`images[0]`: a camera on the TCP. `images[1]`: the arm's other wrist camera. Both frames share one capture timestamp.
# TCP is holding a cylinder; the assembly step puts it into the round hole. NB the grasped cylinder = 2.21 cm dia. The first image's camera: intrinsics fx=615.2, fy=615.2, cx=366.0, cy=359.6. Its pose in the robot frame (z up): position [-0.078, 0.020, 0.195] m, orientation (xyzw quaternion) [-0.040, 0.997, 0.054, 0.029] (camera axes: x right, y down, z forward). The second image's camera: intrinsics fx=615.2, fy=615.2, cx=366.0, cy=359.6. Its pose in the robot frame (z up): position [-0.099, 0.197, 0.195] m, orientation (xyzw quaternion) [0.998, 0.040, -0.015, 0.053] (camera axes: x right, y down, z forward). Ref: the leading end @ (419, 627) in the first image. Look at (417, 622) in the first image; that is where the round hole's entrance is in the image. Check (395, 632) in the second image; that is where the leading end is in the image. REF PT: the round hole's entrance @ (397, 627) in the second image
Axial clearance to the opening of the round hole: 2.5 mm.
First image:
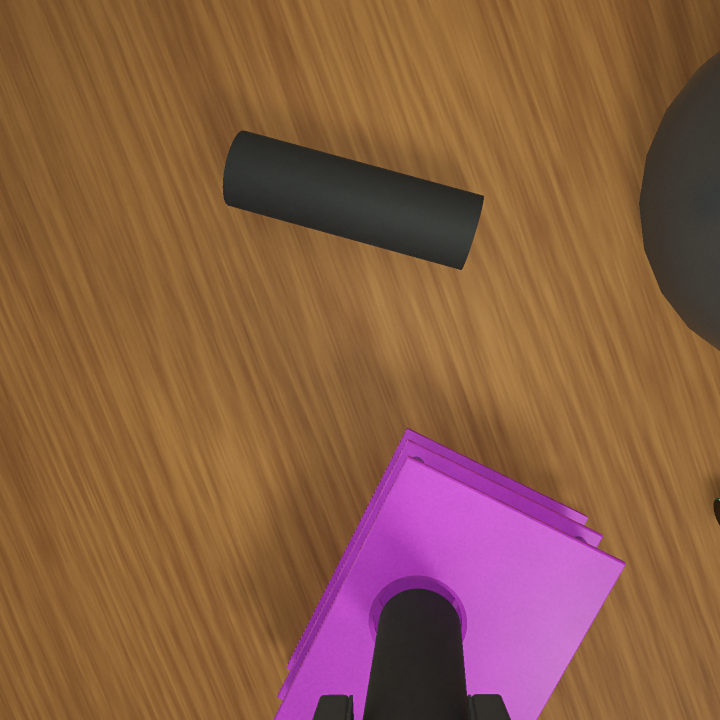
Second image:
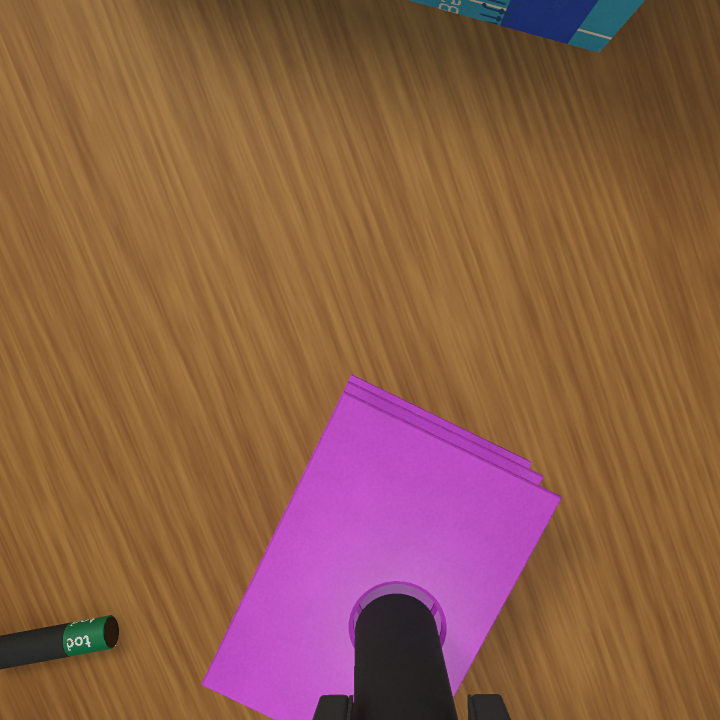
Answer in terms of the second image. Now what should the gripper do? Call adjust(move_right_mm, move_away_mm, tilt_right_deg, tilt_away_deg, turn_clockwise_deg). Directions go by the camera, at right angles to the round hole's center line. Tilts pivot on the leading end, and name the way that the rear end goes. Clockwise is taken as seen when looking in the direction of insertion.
adjust(0.4, 0.1, -2, 0, 0)
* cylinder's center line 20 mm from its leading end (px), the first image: (417, 673)
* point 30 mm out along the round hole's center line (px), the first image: (420, 693)
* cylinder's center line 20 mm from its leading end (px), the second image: (400, 679)
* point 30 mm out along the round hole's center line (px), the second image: (399, 700)
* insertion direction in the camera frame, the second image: [0.03, -0.11, 0.99]
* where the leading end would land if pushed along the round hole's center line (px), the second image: (395, 627)
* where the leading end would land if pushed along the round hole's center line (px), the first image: (419, 622)
